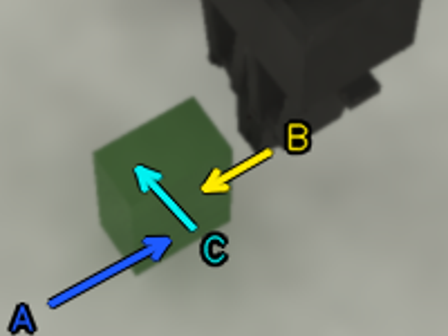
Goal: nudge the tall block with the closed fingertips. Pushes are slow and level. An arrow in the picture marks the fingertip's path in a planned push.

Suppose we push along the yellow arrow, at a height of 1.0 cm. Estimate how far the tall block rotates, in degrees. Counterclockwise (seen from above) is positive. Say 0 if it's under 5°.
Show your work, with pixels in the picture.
The push goes from [268, 152] to [205, 188].
In the picture, it goes mostly left.
The center of mass is at [164, 188]. Projected to the push's height, it's at [165, 212].
The push's line passes through the center of mass.
Pushing left, through the center of mass, slides it with almost no turn.
Answer: 0
